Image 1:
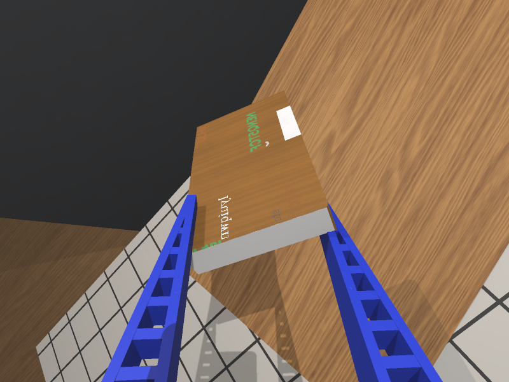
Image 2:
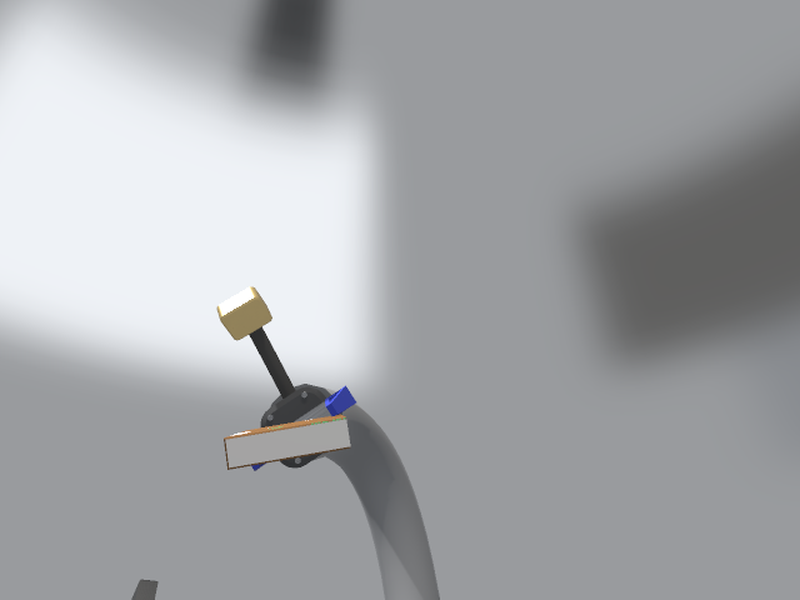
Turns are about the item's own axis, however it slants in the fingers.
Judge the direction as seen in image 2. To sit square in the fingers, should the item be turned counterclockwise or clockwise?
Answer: Counterclockwise
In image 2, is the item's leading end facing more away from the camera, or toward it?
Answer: Toward
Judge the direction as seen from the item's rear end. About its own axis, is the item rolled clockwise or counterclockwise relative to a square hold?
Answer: Counterclockwise
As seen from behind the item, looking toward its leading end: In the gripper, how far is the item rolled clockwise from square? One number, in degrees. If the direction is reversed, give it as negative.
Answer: -24
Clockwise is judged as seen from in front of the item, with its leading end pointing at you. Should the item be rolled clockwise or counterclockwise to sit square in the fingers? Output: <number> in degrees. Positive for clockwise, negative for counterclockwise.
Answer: -24
